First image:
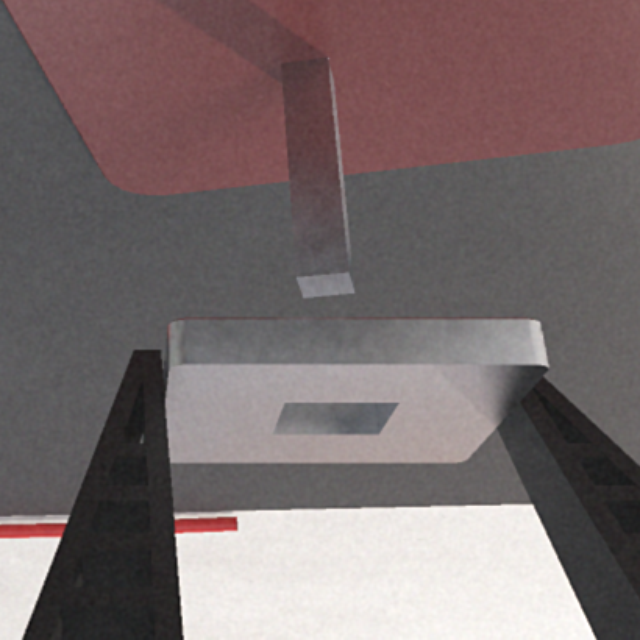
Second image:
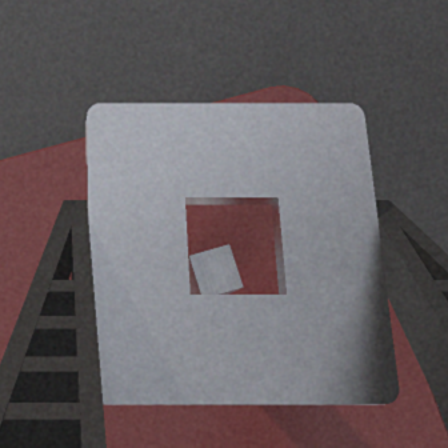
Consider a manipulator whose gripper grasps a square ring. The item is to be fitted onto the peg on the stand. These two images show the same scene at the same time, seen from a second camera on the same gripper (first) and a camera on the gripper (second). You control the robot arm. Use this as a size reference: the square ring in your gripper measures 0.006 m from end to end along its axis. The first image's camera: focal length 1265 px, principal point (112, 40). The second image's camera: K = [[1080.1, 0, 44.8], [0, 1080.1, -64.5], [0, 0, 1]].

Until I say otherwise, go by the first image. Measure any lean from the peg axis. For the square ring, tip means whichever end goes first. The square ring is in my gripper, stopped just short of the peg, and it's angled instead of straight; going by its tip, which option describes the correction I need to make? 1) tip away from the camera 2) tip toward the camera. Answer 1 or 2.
1
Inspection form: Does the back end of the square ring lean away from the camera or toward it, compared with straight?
The back end leans 2° away from the camera.
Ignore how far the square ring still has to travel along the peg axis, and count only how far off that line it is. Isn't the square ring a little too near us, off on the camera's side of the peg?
No
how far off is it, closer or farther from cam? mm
farther, 1.8 mm
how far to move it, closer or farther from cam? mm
closer, 1.8 mm
